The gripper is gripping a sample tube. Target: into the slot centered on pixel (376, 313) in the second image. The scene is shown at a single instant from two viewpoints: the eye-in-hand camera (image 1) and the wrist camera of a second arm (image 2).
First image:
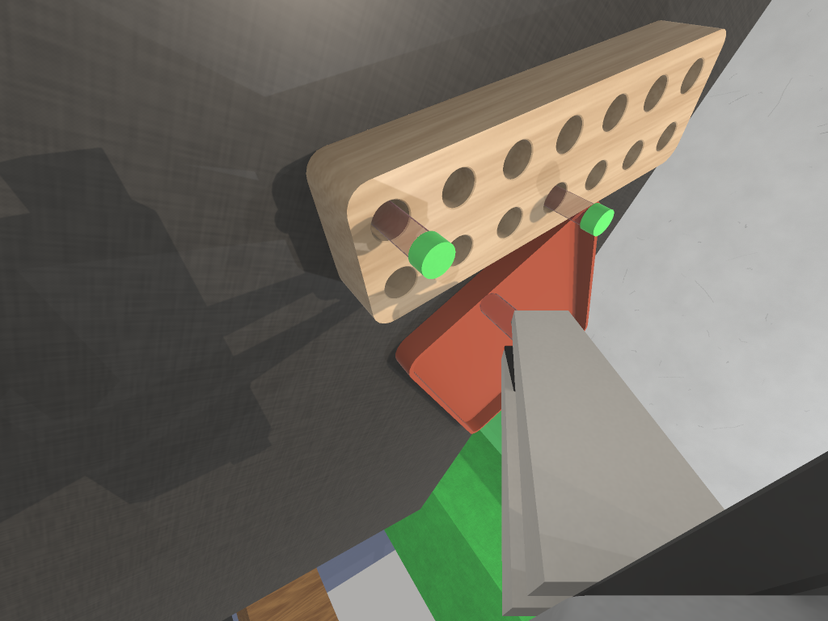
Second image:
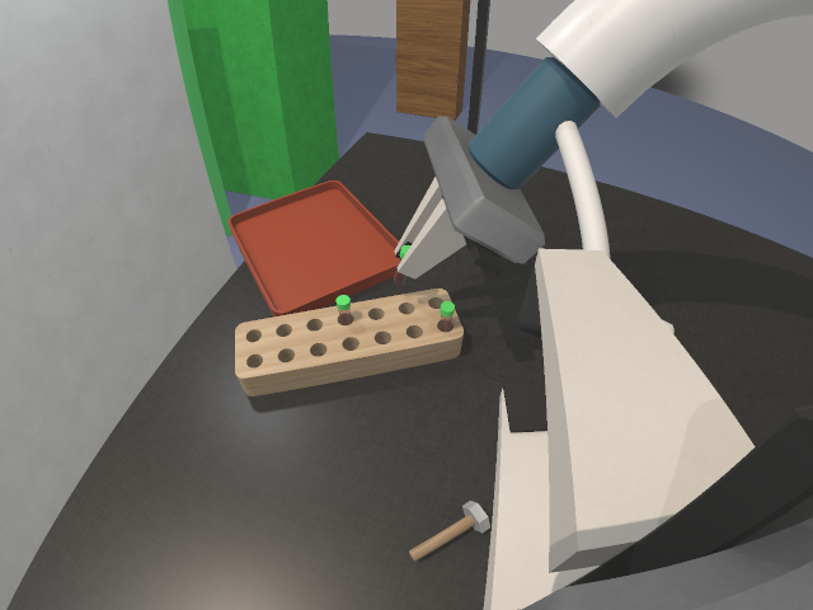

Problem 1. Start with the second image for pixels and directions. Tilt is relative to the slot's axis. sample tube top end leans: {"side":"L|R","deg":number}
{"side":"R","deg":10.0}

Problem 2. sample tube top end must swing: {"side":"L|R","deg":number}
{"side":"L","deg":10.0}

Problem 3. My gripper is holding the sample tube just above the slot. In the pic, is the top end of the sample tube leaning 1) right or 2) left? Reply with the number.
1

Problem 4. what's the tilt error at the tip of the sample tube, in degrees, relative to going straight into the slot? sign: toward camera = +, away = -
-9.2°

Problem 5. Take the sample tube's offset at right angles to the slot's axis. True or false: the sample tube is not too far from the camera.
False

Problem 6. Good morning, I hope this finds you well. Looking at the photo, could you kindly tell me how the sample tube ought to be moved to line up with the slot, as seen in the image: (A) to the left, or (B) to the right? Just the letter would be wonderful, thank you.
A

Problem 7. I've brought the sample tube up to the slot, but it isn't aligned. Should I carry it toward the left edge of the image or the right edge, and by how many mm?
The left edge, 18 mm

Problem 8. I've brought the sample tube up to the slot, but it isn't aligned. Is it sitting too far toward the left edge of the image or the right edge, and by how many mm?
The right edge, 18 mm
